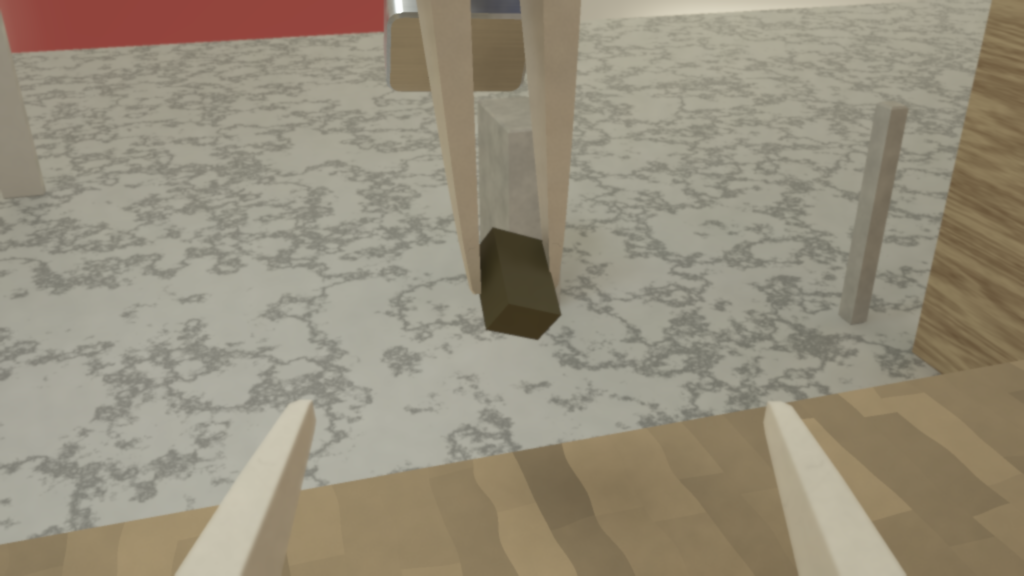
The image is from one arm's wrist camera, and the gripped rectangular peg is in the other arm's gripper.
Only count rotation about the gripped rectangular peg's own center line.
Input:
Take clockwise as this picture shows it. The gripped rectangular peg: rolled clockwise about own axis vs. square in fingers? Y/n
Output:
Yes
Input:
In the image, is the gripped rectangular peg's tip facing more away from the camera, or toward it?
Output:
Toward
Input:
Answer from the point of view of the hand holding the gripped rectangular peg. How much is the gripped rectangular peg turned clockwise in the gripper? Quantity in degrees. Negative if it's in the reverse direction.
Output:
-23.8
